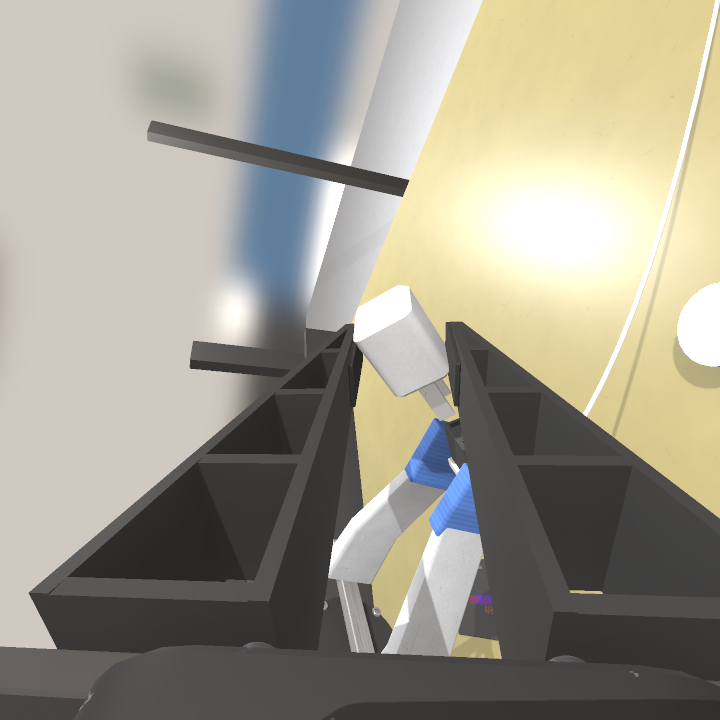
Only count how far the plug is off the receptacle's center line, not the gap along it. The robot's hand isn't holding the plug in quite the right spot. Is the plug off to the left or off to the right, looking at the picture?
It's off to the left.

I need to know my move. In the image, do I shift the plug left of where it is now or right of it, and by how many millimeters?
Right of it, 5.1 mm

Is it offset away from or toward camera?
Toward

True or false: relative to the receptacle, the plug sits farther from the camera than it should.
False

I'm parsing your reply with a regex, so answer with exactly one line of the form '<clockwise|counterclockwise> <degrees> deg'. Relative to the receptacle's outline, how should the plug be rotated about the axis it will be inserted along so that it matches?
counterclockwise 18.2 deg

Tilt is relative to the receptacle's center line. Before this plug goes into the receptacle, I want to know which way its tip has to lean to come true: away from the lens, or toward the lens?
Toward the lens

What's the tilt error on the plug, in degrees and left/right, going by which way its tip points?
16.3° right

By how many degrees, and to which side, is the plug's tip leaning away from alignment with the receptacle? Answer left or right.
16.3 degrees, right
